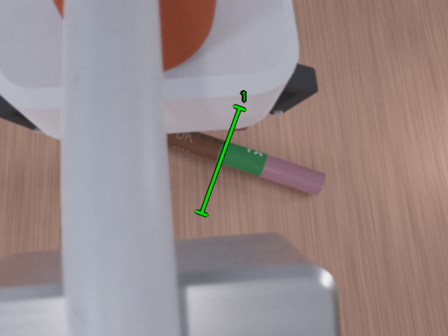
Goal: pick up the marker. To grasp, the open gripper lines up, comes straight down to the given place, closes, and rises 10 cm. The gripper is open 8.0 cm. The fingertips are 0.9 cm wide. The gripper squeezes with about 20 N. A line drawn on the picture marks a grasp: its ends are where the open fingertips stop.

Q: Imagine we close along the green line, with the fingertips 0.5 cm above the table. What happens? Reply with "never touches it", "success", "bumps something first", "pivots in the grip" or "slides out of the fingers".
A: success
